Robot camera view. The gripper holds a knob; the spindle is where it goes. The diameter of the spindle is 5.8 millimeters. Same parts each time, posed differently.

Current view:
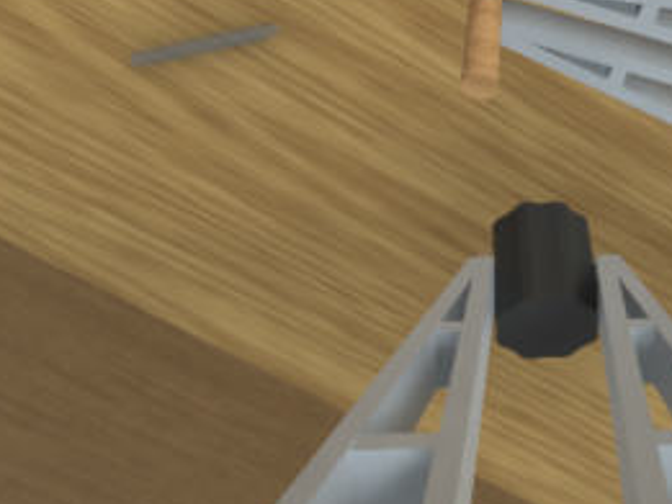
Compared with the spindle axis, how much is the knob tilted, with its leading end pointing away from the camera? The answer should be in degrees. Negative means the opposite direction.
-1
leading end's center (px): (539, 232)
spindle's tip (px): (479, 86)
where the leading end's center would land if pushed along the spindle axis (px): (539, 229)
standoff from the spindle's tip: 0.7 mm

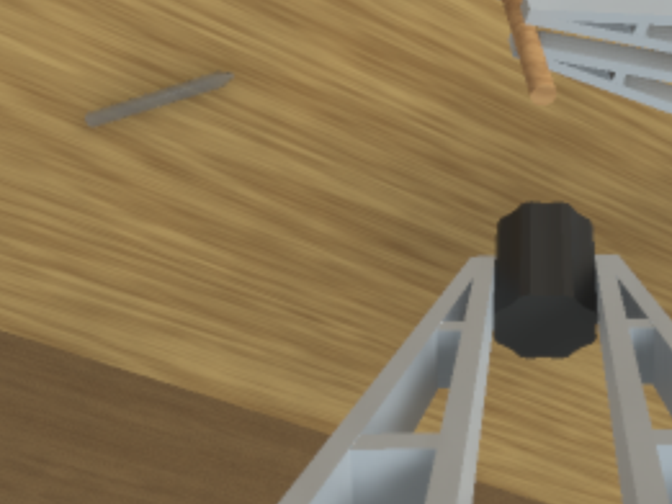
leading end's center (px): (544, 233)
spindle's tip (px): (543, 95)
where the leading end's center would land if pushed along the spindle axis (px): (506, 87)
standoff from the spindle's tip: 42.5 mm

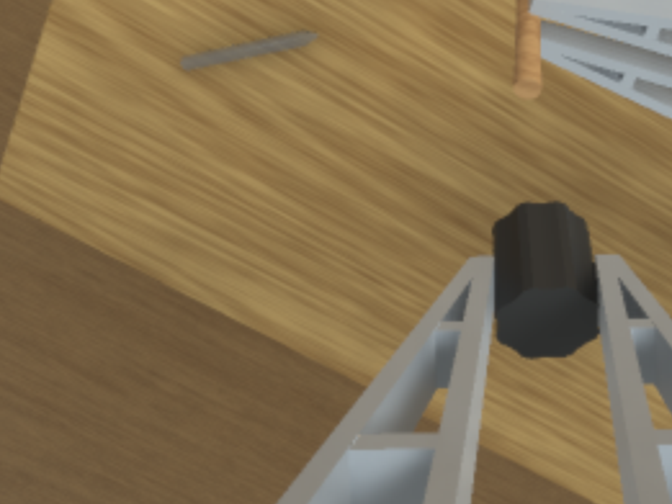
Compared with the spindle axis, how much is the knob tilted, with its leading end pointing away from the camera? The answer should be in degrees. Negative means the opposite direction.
4
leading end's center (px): (539, 235)
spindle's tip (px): (527, 88)
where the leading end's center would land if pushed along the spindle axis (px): (539, 99)
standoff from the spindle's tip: 37.9 mm

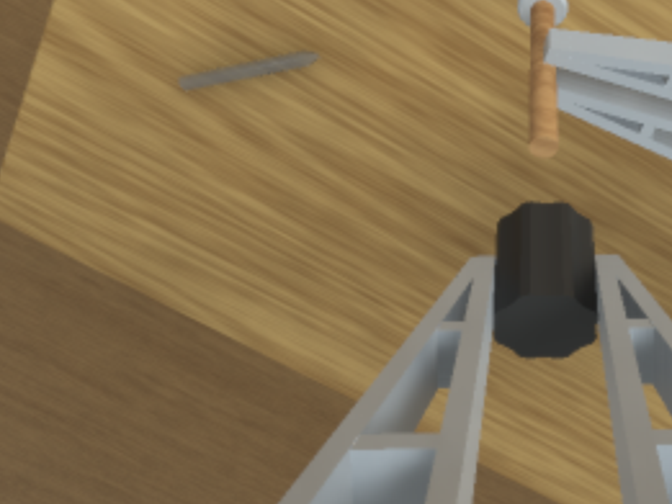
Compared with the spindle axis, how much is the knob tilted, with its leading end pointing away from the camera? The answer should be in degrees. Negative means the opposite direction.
0
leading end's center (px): (544, 233)
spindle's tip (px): (543, 147)
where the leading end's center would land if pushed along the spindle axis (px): (543, 147)
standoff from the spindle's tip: 22.4 mm

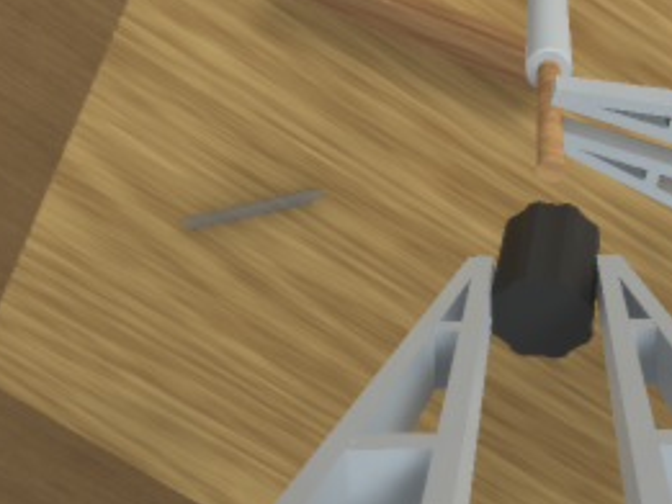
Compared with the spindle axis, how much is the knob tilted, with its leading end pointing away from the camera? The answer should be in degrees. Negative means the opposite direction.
-4
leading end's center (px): (552, 239)
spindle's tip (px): (551, 170)
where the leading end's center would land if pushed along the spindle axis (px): (551, 170)
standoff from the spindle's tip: 23.3 mm

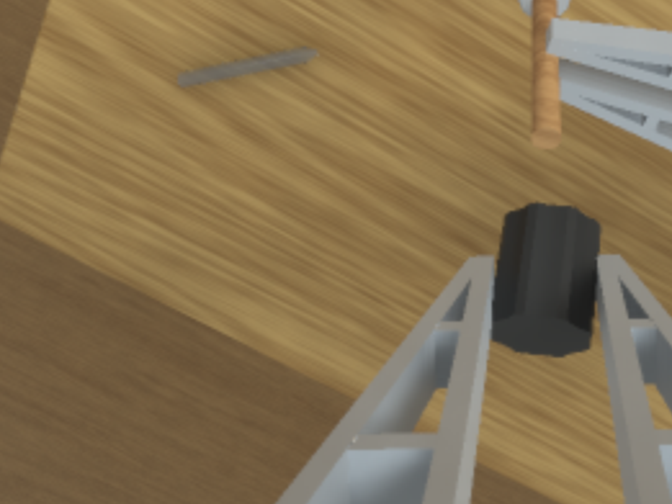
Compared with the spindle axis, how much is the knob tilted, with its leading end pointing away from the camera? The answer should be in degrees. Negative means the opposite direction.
-14
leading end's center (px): (552, 226)
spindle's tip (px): (546, 138)
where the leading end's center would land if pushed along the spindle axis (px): (550, 144)
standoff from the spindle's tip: 21.2 mm

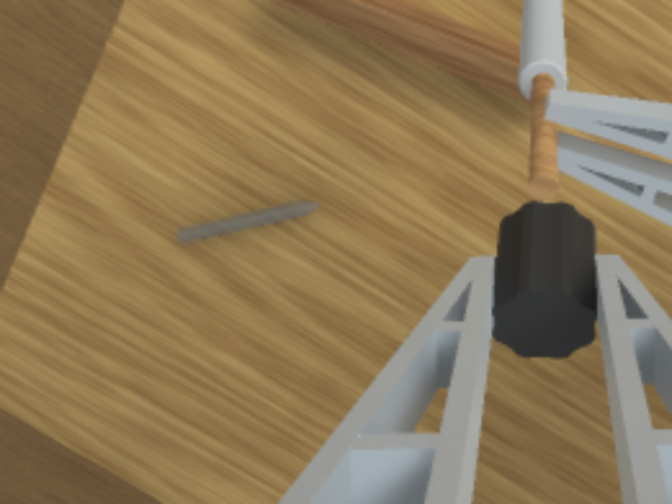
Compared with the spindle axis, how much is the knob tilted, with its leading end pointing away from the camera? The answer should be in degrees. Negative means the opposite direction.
-11
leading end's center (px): (547, 234)
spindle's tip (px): (543, 187)
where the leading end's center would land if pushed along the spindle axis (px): (546, 183)
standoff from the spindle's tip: 17.3 mm

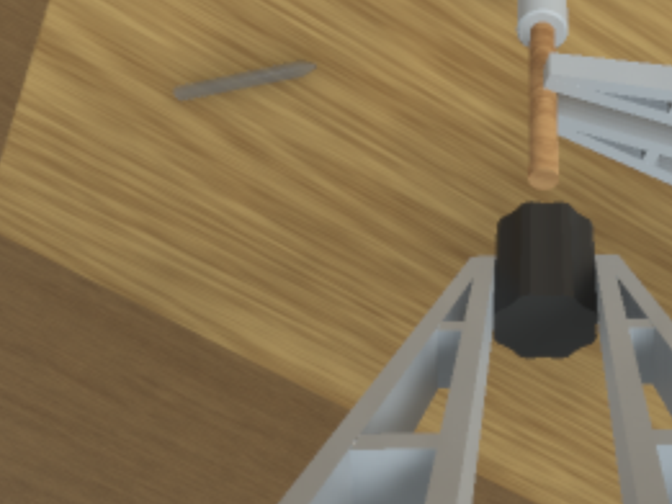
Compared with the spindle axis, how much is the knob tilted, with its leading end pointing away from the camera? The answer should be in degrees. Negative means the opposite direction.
0
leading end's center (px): (544, 233)
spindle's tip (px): (543, 179)
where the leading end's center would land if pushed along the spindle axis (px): (544, 179)
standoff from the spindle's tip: 13.6 mm
